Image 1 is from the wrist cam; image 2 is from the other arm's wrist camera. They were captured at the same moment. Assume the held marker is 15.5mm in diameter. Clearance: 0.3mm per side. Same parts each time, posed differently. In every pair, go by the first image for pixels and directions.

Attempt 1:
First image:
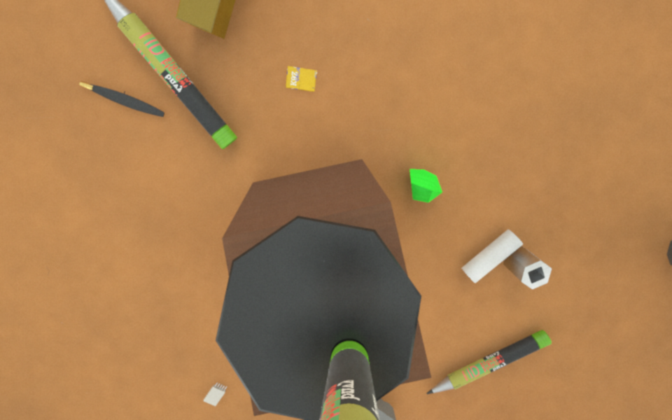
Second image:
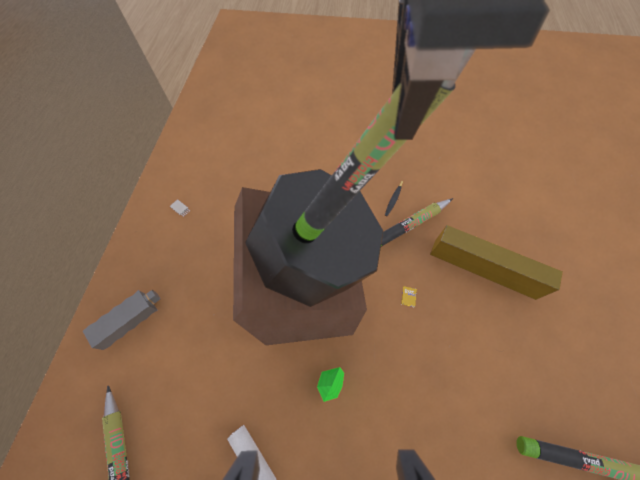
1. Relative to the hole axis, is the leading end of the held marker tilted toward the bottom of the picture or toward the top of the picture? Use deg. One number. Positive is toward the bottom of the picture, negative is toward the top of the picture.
-0.1

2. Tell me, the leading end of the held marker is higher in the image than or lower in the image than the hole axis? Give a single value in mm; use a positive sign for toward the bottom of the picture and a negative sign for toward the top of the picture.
-0.2

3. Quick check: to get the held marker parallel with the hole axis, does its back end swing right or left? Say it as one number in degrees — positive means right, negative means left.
0.4

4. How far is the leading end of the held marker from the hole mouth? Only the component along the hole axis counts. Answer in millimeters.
3.9 mm

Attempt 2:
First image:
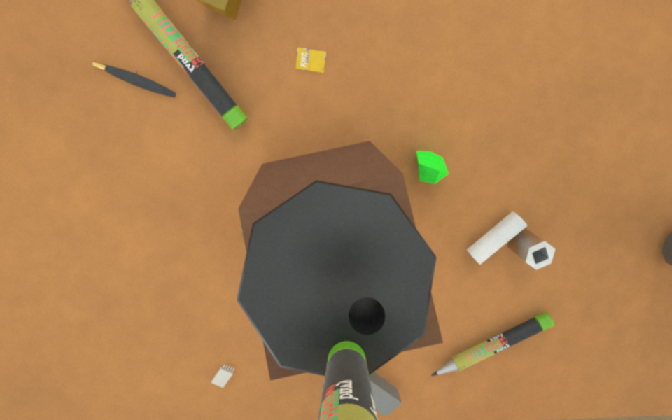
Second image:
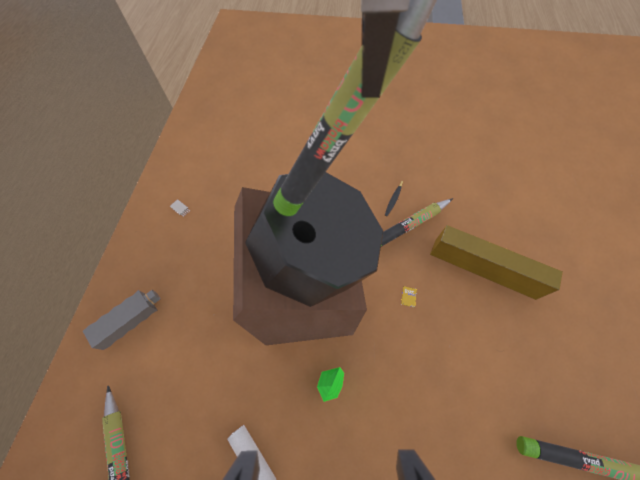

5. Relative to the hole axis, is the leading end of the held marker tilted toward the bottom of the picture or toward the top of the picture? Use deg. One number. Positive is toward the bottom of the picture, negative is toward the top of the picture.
0.0

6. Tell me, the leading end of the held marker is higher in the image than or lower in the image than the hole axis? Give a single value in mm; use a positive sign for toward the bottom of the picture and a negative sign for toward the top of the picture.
16.6

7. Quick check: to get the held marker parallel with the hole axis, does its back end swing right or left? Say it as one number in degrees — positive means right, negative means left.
0.0

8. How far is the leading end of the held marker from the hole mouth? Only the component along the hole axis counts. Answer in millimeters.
7.5 mm

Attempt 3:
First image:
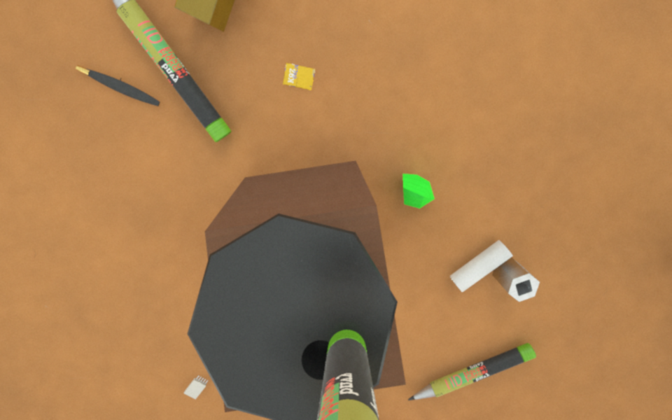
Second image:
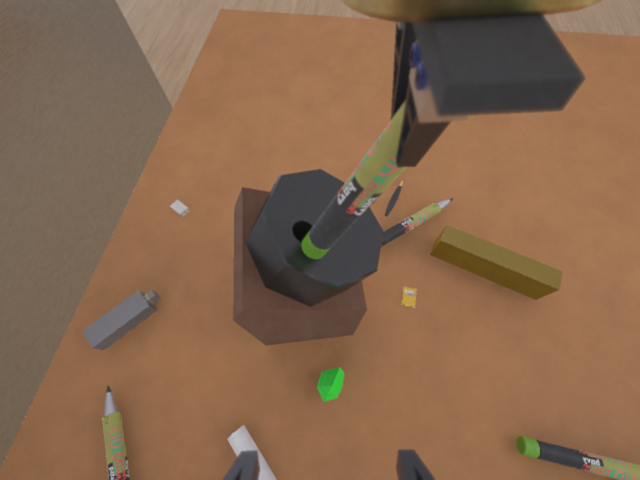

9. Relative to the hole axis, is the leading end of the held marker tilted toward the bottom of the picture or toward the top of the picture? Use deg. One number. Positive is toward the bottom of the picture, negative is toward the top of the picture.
-3.2

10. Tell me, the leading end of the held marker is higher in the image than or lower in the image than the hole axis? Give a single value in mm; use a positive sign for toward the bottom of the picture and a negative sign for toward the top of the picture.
-5.3

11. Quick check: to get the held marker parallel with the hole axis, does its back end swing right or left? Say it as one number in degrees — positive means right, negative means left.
0.0

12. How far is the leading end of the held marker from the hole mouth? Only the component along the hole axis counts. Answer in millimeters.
2.4 mm

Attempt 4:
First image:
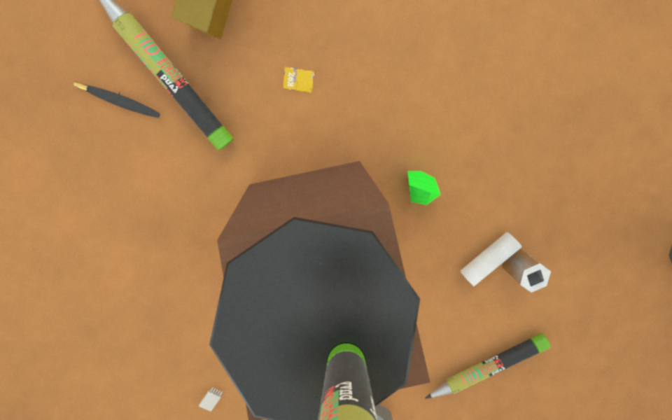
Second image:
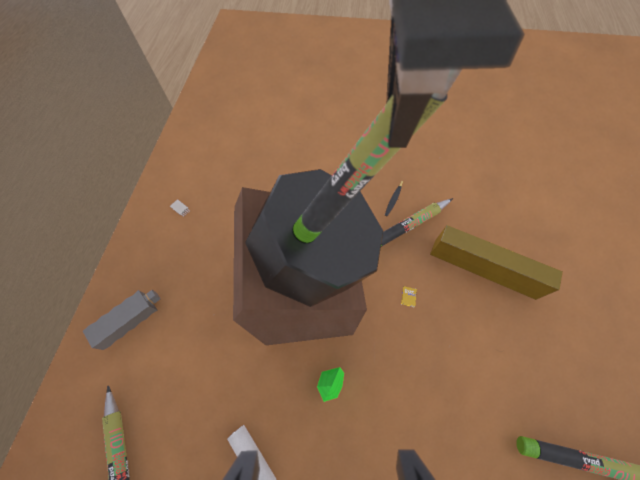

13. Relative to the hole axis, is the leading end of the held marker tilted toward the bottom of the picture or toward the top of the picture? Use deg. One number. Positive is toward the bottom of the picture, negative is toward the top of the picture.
0.0

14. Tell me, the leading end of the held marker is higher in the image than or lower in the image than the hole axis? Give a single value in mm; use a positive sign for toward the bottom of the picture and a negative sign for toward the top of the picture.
-0.1

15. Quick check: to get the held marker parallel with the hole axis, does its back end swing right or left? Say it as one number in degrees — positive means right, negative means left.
-0.1

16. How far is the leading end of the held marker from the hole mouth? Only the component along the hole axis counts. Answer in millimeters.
0.2 mm
